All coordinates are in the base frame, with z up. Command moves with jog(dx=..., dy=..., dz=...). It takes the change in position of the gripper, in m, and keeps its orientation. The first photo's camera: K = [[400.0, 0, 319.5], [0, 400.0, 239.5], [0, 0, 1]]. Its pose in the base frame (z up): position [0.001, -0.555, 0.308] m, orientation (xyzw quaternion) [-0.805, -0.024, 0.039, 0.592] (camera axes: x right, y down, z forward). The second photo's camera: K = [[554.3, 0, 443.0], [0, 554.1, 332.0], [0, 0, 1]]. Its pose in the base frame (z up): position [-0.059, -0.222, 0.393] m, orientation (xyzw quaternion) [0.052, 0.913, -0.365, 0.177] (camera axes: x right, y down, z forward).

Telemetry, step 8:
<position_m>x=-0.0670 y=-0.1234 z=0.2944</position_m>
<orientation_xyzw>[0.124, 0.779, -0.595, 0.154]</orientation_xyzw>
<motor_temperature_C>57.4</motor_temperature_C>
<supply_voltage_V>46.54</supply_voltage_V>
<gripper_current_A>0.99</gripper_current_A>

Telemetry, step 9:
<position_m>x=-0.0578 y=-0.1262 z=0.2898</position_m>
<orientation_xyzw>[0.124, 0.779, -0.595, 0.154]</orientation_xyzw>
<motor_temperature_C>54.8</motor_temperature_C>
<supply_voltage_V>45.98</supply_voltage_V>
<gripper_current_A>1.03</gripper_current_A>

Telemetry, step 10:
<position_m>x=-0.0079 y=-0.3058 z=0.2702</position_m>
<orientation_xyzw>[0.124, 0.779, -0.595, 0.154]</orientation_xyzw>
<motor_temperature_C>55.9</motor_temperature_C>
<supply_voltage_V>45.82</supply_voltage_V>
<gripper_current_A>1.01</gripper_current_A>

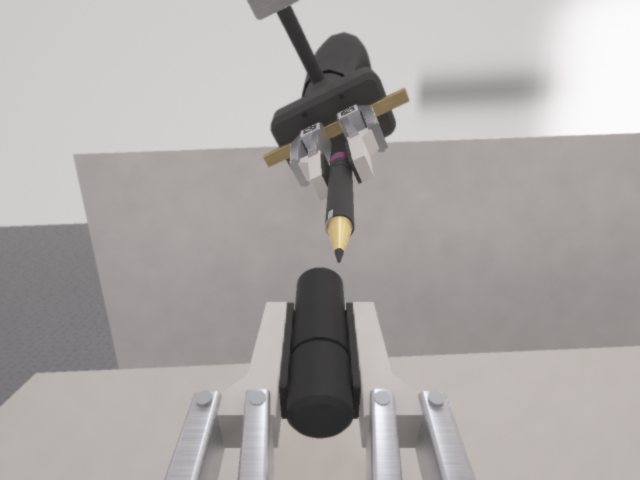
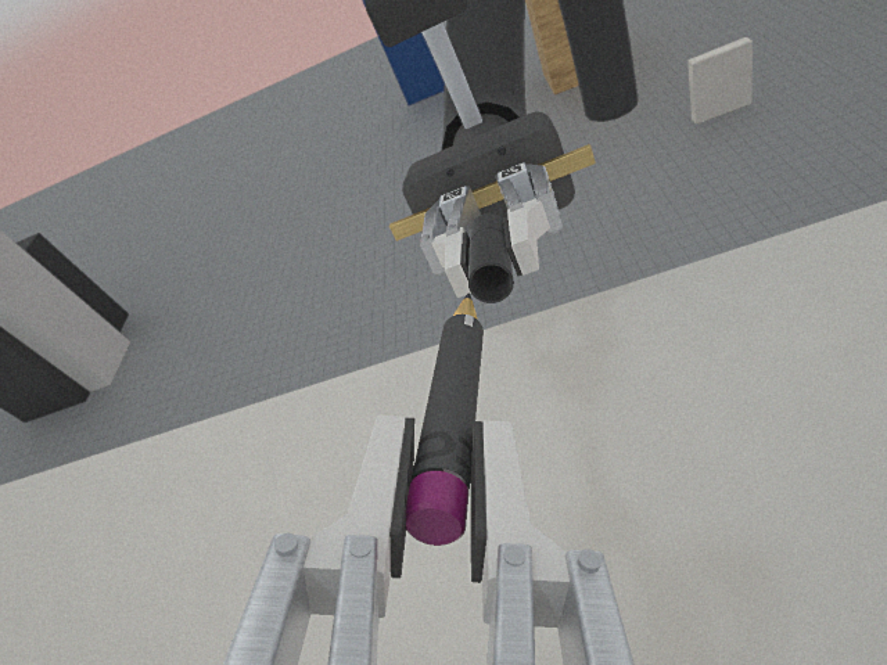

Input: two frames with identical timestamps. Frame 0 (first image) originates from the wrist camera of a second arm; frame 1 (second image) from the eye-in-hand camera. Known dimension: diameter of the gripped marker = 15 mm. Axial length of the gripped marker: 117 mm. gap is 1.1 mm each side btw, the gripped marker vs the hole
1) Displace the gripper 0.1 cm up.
jog(dx=0.0000, dy=0.0000, dz=0.0010)
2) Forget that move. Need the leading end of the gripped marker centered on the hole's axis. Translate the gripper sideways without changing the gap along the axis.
jog(dx=-0.0086, dy=0.0004, dz=-0.0039)
